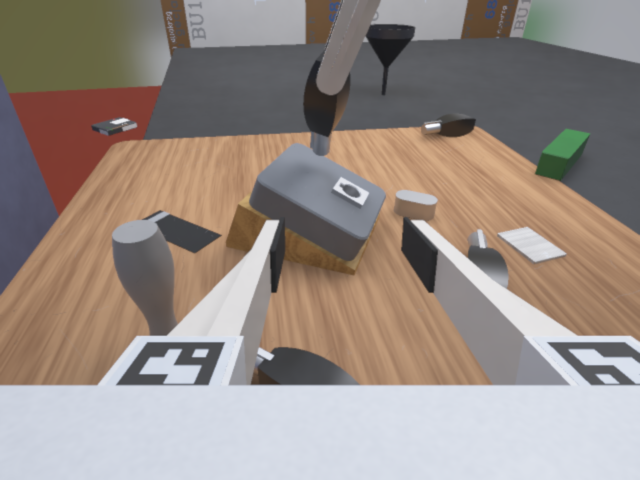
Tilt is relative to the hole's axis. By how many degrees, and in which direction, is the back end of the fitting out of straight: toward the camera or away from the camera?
17°, toward the camera
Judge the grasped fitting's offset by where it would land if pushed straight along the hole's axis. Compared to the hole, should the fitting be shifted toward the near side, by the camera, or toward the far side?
Toward the near side, 12.2 mm.
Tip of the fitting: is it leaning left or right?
Right.
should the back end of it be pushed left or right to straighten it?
right
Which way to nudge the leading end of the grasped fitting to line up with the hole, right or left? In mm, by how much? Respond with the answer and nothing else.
Right, 27.3 mm
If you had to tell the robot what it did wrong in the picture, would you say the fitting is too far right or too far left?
I'd say it's too far left.
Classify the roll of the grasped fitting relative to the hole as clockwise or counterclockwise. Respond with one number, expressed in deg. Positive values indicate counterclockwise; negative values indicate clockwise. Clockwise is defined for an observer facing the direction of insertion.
-1
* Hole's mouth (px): x=351, y=190
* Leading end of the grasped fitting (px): x=320, y=150
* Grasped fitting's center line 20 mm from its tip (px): x=323, y=123
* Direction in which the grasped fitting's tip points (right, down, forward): [-0.07, 0.58, 0.81]
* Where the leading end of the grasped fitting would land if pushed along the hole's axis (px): x=315, y=161
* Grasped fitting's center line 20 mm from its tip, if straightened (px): x=334, y=121
